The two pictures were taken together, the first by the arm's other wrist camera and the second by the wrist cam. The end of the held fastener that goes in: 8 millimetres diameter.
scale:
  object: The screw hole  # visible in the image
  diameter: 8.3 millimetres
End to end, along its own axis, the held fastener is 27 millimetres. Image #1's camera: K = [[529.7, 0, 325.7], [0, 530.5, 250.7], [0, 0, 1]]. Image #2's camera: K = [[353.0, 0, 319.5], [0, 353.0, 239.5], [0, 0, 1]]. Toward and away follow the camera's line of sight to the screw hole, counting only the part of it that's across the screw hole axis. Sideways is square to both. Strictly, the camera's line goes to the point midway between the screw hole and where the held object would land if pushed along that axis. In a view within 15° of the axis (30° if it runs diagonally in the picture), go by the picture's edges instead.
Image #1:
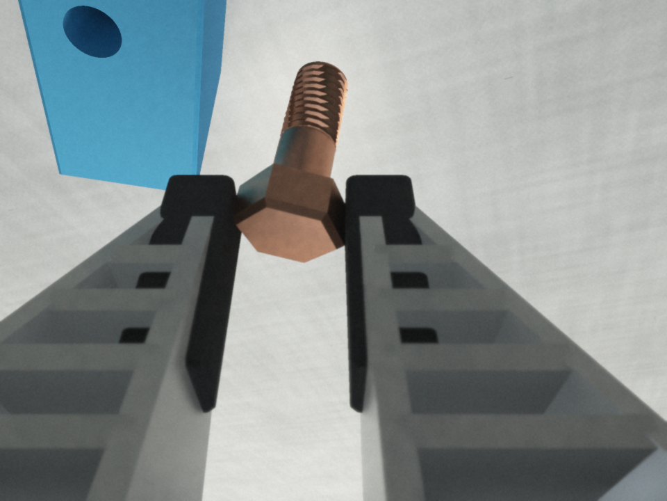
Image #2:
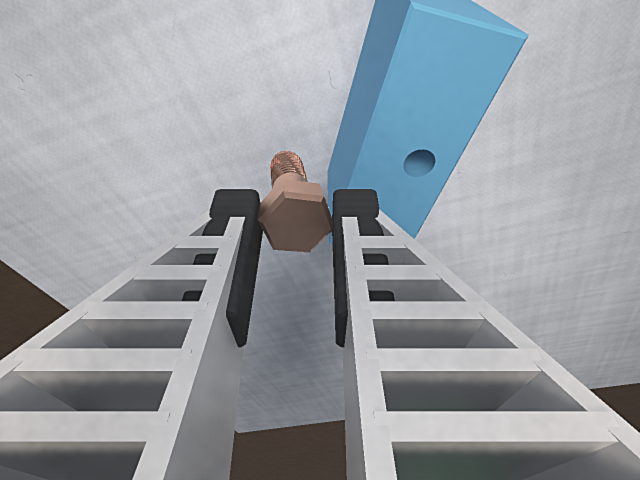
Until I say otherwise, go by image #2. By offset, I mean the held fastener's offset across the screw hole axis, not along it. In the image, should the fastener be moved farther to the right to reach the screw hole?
Yes
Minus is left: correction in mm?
33.0 mm
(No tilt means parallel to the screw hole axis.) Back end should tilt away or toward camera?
away
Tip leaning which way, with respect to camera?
Away from the camera.
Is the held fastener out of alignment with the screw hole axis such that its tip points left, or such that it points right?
Left
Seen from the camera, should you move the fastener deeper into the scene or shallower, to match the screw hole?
Deeper
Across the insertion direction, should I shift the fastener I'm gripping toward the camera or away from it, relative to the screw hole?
I should shift it away from the camera.
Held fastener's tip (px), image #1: (321, 81)
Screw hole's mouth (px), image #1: (92, 32)
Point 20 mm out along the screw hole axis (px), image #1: (50, 118)
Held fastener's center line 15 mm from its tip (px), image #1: (304, 160)
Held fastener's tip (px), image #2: (286, 165)
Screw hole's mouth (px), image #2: (419, 163)
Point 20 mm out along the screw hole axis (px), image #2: (437, 210)
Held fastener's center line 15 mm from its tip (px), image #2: (291, 194)
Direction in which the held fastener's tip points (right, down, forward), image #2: [-0.15, -0.57, 0.81]
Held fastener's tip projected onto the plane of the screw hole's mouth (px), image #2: (288, 151)
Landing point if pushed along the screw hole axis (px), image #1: (322, 54)
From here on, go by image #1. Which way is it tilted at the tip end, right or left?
right
